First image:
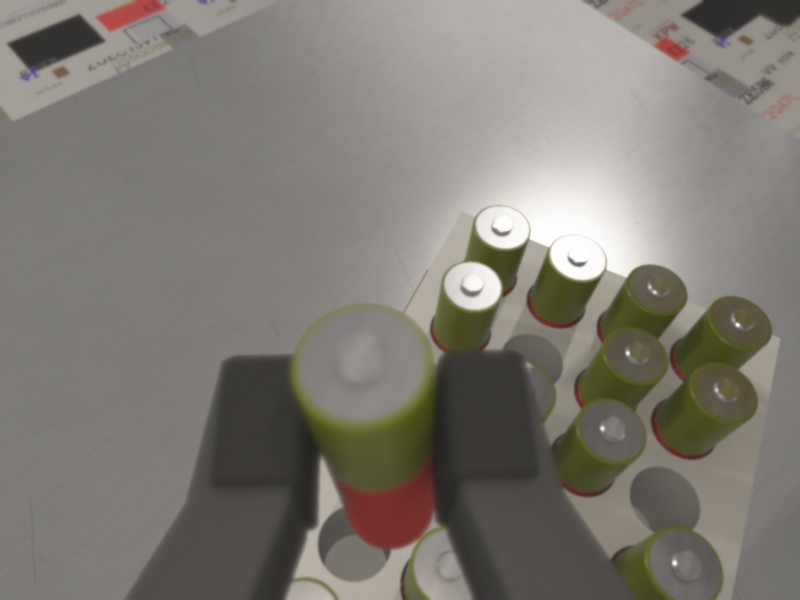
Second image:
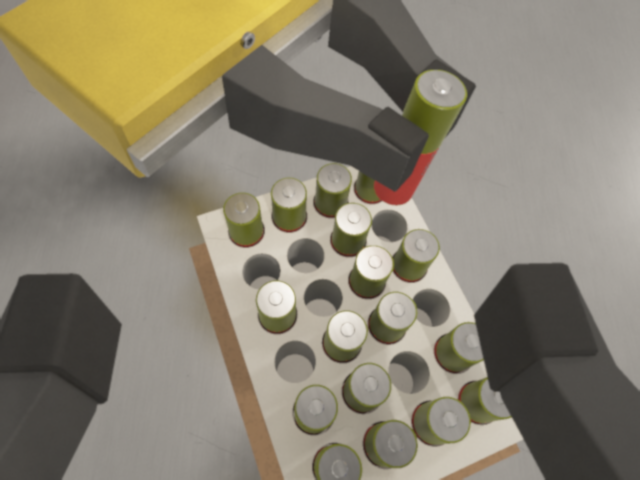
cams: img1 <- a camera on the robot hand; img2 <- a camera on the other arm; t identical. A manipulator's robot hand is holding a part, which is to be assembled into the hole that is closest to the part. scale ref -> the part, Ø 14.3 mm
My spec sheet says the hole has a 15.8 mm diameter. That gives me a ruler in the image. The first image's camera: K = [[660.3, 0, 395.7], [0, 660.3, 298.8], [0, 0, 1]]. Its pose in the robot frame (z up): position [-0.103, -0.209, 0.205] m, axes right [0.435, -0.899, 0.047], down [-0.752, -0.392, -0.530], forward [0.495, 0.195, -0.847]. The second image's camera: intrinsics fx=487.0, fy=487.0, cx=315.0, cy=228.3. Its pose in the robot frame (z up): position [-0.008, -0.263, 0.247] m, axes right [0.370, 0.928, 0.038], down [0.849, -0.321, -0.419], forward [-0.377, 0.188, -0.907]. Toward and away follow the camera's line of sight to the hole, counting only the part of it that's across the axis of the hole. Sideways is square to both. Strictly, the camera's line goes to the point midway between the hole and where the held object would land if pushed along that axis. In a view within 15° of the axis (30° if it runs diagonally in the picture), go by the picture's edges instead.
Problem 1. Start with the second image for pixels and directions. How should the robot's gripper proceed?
Tilt the part's top 3.0 degrees left and 4.9 degrees toward the camera, pivoting on its tip. Shift the part 3.8 mm right and 5.1 mm away from the camera. Then slide it straight in.
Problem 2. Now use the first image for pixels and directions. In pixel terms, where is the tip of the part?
(390, 504)
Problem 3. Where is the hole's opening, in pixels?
(354, 542)
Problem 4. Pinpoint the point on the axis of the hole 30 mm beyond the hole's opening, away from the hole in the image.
(353, 504)
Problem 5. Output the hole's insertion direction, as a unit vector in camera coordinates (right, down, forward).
[-0.05, 0.53, 0.85]
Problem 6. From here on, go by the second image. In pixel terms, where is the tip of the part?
(393, 189)
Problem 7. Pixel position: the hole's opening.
(389, 225)
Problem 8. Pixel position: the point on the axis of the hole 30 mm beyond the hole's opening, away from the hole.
(403, 191)
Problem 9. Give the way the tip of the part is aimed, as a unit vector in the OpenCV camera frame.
[-0.12, 0.47, 0.88]
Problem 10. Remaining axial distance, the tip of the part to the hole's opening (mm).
37.3 mm
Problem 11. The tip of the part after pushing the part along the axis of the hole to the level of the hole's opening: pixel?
(377, 232)
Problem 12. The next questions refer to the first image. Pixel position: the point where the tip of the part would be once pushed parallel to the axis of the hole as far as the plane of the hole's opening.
(383, 551)
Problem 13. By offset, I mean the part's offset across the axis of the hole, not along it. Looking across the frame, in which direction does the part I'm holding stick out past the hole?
To the right.
